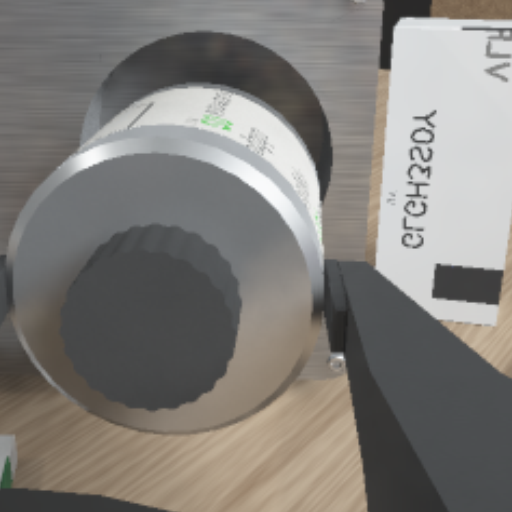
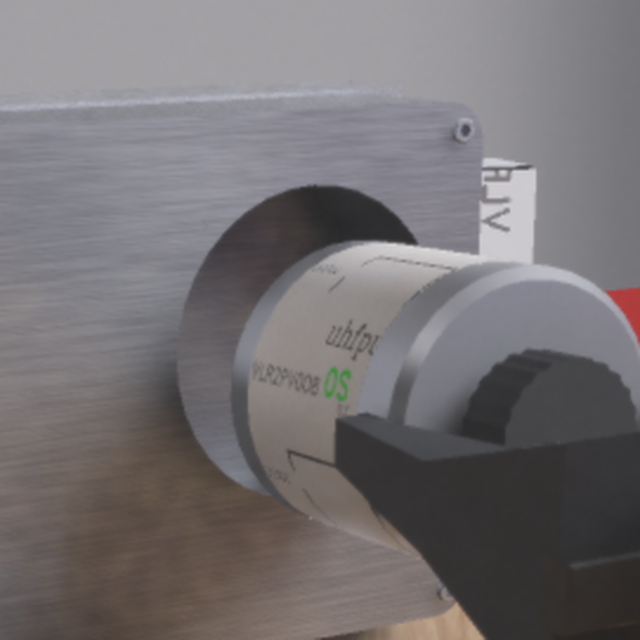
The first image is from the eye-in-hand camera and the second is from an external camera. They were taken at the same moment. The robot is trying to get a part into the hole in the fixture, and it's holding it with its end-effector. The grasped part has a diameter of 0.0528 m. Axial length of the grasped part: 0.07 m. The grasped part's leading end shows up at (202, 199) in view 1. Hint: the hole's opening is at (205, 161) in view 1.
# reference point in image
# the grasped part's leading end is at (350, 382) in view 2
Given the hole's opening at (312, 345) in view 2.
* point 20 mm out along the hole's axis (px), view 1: (201, 186)
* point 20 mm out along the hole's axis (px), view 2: (372, 360)
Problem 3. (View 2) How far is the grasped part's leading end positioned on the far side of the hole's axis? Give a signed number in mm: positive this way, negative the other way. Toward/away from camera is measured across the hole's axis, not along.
1.5
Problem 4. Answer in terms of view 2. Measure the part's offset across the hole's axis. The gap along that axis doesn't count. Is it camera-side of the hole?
No.
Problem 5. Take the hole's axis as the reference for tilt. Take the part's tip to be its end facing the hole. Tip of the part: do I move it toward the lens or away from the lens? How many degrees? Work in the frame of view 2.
Toward the lens, 4°
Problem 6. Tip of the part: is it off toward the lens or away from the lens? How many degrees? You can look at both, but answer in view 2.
Away from the lens, 4°
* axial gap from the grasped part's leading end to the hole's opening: 13.2 mm
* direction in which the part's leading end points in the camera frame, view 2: [-0.44, -0.26, 0.86]
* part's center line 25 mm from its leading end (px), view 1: (187, 235)
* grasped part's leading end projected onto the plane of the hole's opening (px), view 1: (205, 182)
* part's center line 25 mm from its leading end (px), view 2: (421, 401)
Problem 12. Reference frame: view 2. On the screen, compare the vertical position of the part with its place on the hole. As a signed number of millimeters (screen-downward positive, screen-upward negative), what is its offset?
+4.9 mm
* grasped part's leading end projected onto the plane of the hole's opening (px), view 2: (311, 371)
